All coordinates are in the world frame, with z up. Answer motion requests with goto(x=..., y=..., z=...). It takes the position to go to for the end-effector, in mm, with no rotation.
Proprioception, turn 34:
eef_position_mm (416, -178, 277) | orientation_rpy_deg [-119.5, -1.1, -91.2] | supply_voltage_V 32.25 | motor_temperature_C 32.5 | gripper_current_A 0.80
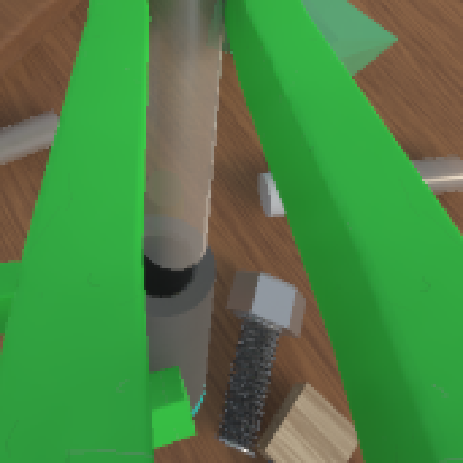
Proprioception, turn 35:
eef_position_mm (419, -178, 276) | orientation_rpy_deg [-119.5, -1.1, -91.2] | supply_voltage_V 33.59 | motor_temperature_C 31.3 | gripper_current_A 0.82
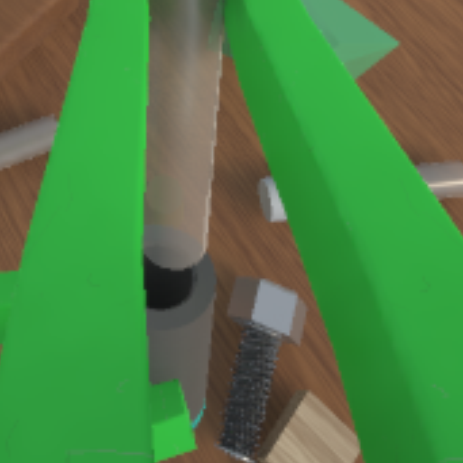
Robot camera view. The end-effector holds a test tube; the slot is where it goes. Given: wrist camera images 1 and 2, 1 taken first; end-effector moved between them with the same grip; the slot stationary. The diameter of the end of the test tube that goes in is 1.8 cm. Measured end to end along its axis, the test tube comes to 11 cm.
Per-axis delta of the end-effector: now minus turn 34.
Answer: (3, 0, -1)
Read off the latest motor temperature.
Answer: 31.3 C
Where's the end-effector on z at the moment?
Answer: 276 mm
